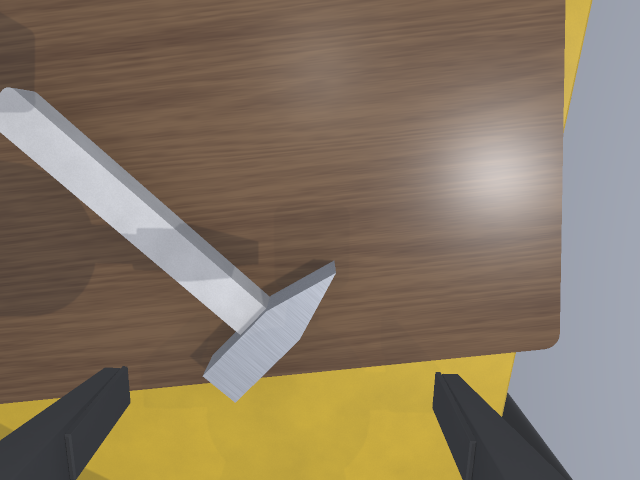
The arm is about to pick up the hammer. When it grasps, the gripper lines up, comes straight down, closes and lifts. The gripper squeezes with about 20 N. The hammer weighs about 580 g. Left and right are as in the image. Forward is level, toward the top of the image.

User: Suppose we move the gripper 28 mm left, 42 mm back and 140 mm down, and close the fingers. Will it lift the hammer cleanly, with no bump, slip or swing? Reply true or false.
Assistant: true

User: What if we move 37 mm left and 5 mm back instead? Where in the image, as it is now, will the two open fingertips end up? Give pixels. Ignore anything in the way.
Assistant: [19, 398] and [321, 404]
